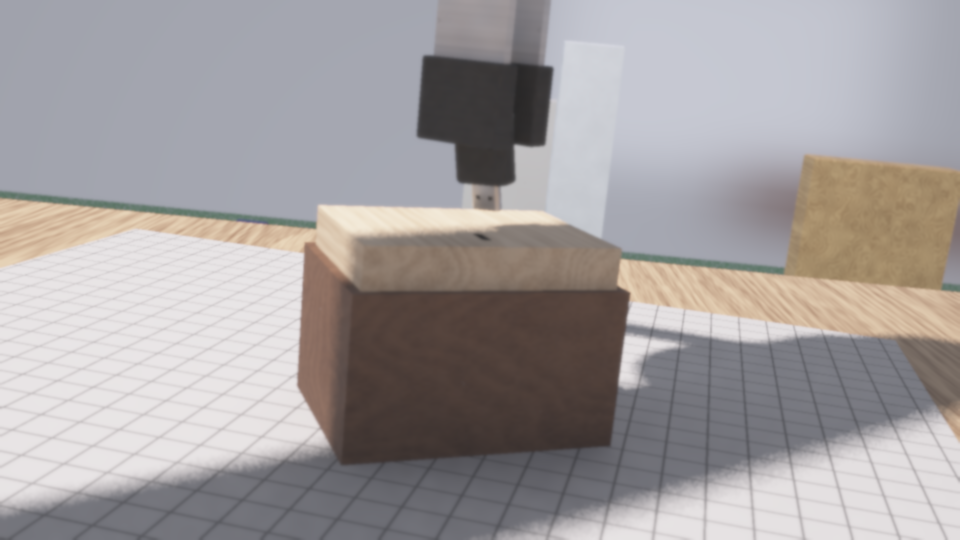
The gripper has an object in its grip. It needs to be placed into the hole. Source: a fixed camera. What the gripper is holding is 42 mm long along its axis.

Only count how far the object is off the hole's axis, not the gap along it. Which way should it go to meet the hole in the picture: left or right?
Left
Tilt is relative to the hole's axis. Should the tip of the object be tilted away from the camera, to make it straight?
No
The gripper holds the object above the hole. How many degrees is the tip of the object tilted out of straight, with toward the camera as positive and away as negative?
-4°
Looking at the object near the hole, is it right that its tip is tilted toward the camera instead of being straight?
No
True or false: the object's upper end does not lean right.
true
